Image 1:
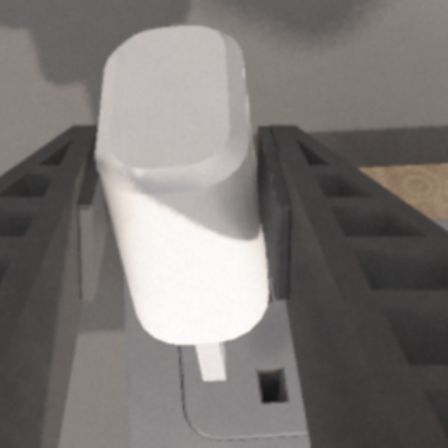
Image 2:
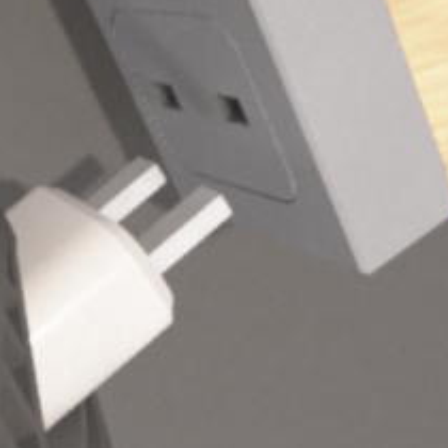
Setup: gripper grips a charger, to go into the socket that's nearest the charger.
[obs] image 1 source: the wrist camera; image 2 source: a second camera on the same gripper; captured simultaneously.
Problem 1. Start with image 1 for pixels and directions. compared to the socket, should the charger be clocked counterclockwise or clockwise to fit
counterclockwise
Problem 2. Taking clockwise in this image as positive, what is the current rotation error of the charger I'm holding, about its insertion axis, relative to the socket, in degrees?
+4°
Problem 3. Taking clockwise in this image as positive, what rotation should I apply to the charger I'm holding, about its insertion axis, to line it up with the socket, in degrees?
-4°
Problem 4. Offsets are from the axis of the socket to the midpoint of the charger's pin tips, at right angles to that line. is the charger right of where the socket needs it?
no
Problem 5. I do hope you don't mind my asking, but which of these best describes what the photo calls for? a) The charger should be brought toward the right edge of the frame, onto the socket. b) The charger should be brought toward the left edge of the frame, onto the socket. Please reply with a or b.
a
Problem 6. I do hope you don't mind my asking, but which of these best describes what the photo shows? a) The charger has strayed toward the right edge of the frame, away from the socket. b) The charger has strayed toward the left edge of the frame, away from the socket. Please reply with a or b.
b
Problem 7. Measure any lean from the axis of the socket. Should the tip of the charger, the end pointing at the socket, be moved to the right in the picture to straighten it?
No
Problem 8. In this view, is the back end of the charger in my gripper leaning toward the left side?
Yes
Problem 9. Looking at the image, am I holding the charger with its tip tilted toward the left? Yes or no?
No
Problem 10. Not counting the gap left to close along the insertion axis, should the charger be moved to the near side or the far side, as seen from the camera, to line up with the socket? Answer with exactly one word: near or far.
far
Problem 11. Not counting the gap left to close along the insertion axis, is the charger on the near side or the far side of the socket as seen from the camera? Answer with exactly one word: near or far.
near
